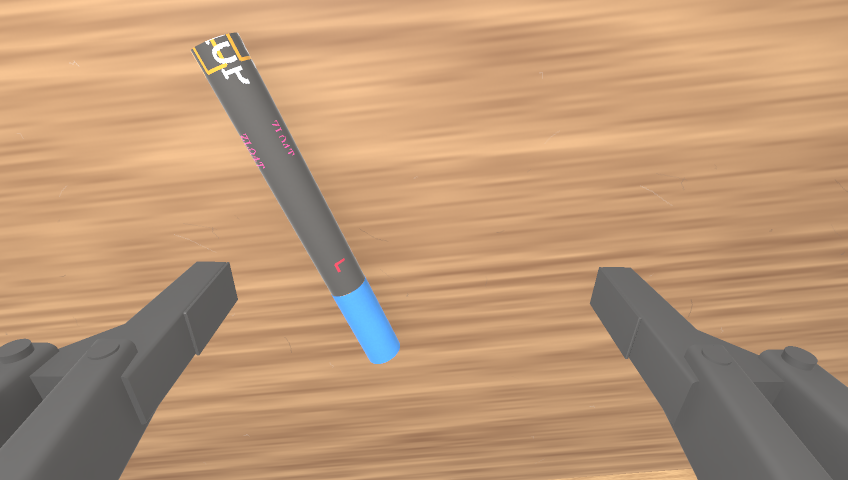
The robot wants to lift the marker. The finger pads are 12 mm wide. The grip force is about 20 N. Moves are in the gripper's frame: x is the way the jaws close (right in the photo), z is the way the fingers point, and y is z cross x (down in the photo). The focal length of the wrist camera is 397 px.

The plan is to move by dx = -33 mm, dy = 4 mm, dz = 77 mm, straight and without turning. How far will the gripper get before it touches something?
About 70 mm

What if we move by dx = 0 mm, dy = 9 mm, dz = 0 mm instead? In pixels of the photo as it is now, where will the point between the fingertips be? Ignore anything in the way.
(415, 309)

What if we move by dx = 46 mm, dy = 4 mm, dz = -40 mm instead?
(670, 429)

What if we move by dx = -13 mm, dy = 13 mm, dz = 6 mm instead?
(371, 307)

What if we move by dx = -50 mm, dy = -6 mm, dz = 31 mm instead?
(261, 212)

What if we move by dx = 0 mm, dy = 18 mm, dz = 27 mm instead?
(415, 283)

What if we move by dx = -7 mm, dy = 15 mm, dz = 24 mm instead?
(396, 282)

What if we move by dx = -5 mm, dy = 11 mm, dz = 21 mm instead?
(400, 277)

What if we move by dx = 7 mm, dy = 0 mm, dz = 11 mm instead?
(440, 262)
